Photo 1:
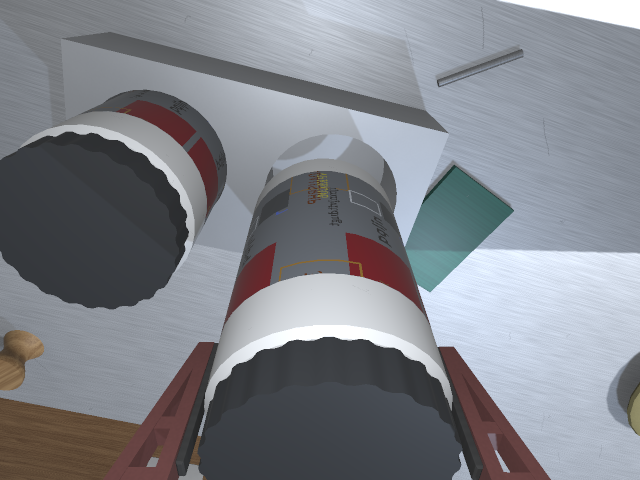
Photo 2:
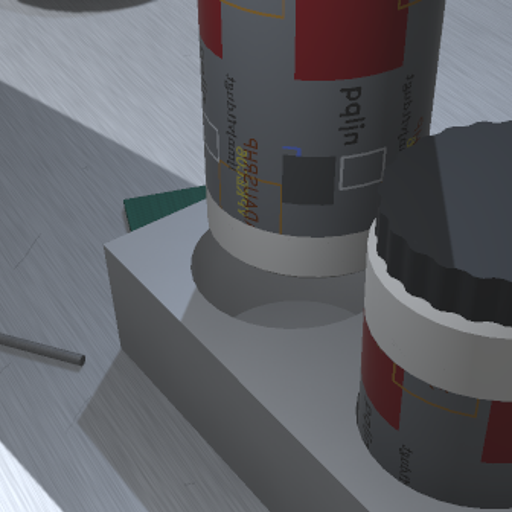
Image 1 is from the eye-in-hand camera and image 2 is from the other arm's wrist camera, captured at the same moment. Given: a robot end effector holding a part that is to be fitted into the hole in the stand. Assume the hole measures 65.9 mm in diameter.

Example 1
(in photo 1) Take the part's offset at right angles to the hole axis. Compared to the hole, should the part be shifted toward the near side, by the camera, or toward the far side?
Toward the near side, 4 mm.
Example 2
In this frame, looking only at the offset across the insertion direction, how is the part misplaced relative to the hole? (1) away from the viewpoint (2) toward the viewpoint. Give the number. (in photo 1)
1
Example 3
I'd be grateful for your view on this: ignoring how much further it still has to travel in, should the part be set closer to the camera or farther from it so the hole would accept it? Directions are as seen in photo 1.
closer
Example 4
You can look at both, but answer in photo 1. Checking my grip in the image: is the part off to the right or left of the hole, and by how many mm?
Left, 4 mm
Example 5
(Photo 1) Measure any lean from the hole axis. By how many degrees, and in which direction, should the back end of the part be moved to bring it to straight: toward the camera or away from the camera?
3°, toward the camera
